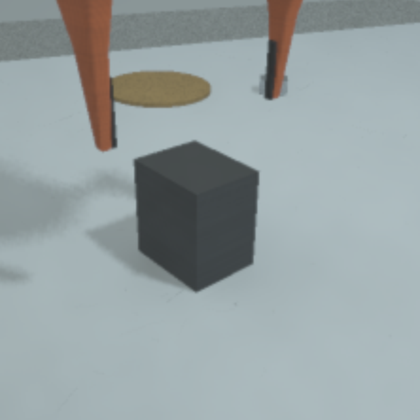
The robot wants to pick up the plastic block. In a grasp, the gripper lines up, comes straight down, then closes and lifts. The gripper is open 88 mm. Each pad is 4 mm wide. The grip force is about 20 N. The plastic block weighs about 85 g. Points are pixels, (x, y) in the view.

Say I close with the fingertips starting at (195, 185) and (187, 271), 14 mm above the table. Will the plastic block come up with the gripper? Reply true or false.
true
